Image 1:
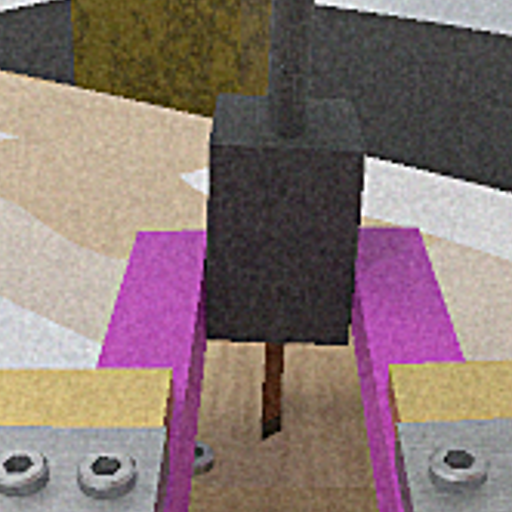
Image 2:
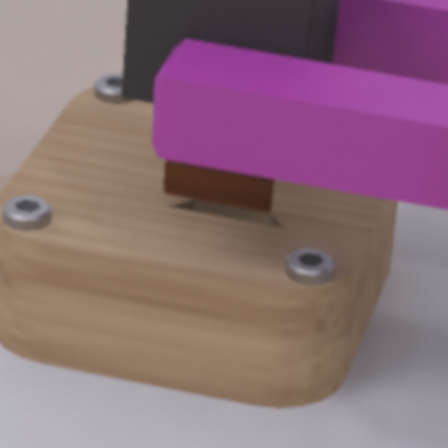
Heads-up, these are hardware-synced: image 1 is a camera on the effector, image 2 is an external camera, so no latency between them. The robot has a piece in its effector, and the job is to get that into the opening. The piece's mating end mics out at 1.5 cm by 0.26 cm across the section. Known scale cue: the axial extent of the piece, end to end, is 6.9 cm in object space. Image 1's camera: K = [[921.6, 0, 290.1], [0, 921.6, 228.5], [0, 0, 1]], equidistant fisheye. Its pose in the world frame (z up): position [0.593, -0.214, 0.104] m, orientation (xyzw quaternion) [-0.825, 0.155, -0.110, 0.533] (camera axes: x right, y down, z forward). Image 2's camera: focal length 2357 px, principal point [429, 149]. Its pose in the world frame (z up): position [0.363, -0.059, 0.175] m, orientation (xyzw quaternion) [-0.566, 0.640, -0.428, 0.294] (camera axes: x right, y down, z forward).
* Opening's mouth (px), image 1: [271, 410]
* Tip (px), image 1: [272, 396]
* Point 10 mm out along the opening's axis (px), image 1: [272, 357]
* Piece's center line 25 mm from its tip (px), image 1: [279, 256]
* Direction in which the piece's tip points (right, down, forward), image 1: [-0.05, 0.91, 0.41]
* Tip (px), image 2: [219, 199]
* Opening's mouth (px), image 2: [230, 212]
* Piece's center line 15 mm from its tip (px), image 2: [227, 98]
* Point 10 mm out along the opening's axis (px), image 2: [235, 146]
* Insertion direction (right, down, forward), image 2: [-0.11, 0.88, 0.46]
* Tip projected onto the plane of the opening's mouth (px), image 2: [218, 209]
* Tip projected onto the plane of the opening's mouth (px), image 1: [272, 404]
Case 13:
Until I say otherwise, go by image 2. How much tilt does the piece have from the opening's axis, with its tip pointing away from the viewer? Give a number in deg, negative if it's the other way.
-2.0
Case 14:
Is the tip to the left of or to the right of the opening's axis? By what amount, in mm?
Left, 2 mm
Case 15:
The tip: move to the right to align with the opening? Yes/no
Yes
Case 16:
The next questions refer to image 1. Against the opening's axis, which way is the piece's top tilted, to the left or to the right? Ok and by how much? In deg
Right, 2.1 deg
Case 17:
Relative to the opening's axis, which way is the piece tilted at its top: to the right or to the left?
Right
